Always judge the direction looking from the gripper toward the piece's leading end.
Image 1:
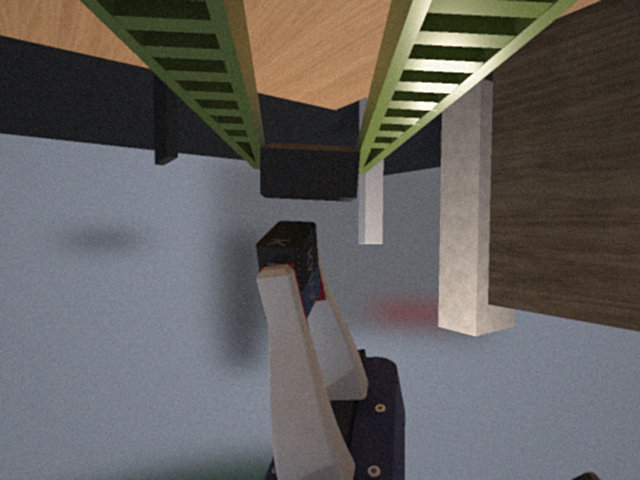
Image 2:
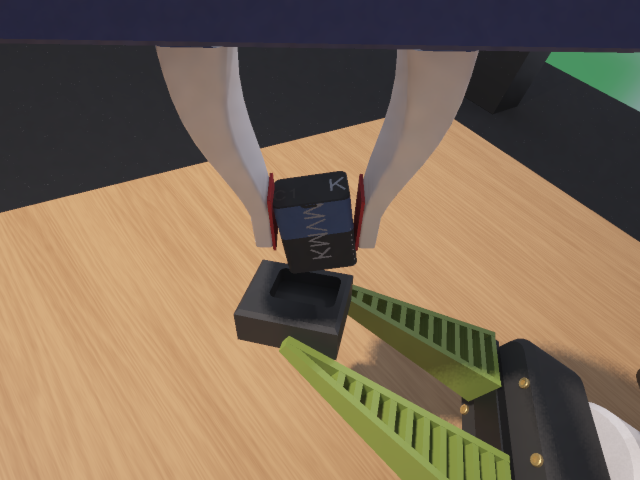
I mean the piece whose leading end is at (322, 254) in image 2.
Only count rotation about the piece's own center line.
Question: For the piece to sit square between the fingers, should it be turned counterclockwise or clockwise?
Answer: clockwise
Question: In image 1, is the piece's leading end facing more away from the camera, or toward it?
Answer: toward
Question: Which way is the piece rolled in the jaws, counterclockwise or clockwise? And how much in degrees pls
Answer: counterclockwise, 3°
